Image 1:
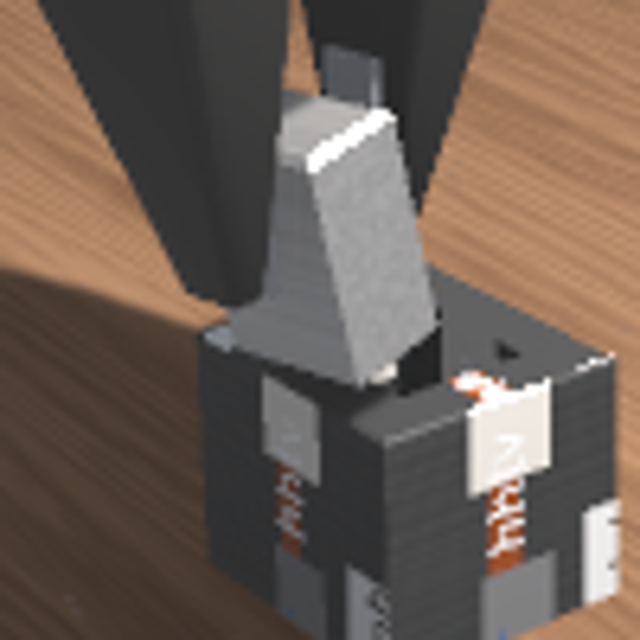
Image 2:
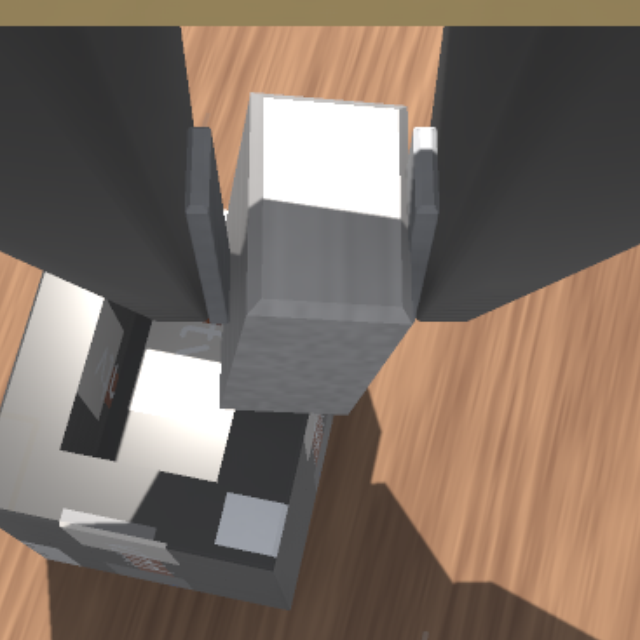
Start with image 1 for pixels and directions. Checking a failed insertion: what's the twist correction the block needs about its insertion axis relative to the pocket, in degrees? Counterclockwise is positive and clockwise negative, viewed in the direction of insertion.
-12°
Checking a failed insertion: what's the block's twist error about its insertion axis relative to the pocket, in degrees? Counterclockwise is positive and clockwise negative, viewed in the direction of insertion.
12°
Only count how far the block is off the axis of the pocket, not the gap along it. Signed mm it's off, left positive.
6.2 mm
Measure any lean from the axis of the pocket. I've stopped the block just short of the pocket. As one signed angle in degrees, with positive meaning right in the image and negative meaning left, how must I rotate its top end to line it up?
9°
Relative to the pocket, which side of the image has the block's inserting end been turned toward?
Right
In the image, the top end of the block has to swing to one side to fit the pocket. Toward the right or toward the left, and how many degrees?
Toward the right, 9°
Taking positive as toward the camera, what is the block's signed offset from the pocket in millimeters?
+8.8 mm
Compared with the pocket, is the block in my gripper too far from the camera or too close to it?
It's too close to the camera.
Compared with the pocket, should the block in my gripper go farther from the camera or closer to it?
It should go farther from the camera.
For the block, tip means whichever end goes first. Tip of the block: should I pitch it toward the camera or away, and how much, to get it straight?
Toward, 7°
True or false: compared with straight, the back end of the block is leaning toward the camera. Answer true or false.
true
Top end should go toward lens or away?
away
